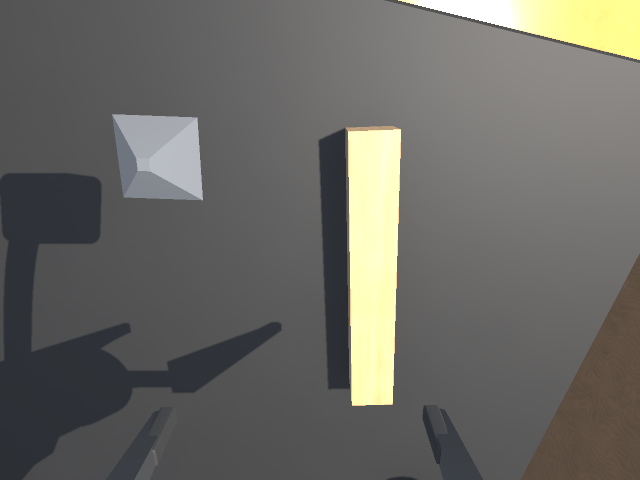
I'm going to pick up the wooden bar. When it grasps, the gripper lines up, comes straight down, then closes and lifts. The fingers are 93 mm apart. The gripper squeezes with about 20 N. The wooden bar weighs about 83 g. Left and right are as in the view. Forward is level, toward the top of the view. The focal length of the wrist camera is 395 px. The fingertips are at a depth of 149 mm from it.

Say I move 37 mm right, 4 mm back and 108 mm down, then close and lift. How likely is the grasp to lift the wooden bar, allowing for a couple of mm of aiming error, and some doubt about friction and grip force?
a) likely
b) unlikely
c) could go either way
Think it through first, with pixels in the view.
Open fingertips: (293, 290) and (439, 289)
Their height above the table: 16 mm
Way in: clear.
The fingers overlap it by 12 mm from their tips.
Width at the pads: 27 mm
Once gripped, the pads press on it head-on.
Weight: about 83 g
Center of mass: (370, 275), 9 mm horizontally from the middle of where it's gripped
The pads can hold that.
Answer: a

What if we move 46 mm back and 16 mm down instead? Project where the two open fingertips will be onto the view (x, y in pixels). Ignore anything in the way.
(201, 468) and (405, 466)

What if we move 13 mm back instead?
(181, 439) and (419, 437)

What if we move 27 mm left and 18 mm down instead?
(128, 381) and (349, 379)

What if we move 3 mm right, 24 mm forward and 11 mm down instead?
(186, 341) and (429, 339)

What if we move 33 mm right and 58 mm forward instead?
(254, 273) and (538, 270)

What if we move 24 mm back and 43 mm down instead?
(212, 386) and (397, 384)

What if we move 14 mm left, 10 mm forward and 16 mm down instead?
(152, 365) and (380, 363)
